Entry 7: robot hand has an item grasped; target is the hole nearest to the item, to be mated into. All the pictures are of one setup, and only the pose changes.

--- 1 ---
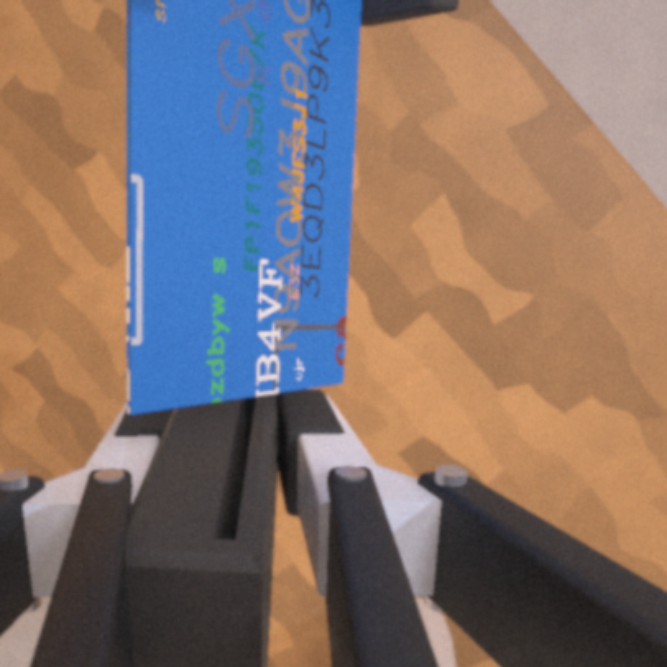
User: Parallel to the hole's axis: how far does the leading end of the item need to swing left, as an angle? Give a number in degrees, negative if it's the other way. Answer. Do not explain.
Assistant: -2
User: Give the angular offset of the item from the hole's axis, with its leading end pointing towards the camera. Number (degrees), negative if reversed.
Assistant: +15
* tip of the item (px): (254, 396)
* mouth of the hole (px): (241, 441)
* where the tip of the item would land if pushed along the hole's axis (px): (255, 438)

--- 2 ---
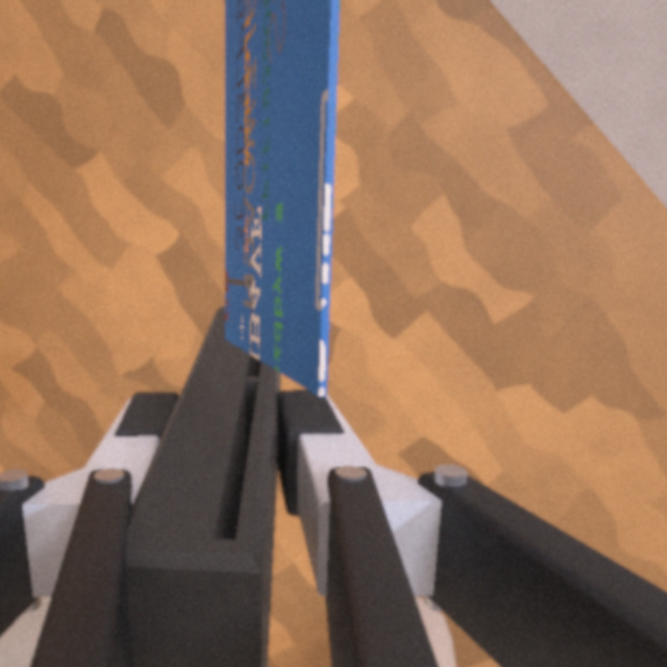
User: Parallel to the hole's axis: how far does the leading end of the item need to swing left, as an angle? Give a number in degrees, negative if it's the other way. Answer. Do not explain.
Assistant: -1
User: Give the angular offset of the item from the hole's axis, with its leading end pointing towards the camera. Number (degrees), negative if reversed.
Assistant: +11
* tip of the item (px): (262, 360)
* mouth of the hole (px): (241, 441)
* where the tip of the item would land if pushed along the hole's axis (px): (262, 457)

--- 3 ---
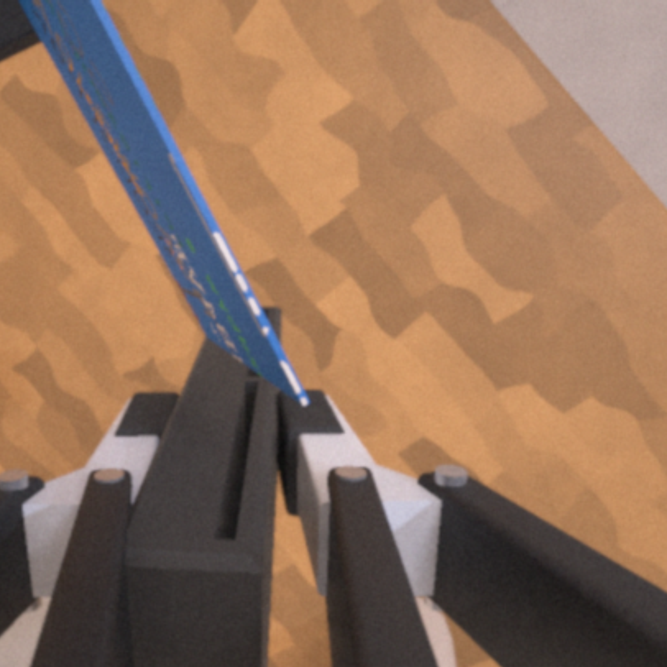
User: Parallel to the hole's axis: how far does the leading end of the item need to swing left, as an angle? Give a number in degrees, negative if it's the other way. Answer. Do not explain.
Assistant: +26
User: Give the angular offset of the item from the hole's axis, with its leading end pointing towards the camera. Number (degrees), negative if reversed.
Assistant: +1
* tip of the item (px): (245, 362)
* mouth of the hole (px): (241, 441)
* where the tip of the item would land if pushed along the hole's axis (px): (246, 447)

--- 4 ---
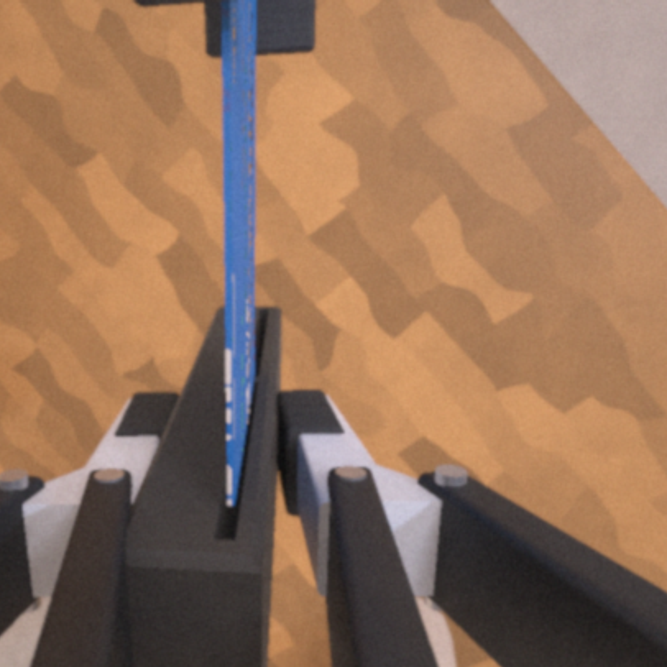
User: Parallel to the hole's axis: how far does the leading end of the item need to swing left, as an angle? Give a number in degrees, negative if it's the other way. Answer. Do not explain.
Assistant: -1
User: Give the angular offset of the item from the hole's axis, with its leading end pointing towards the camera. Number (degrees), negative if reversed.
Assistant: +1
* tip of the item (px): (244, 425)
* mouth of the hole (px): (241, 441)
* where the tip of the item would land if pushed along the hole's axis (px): (244, 430)
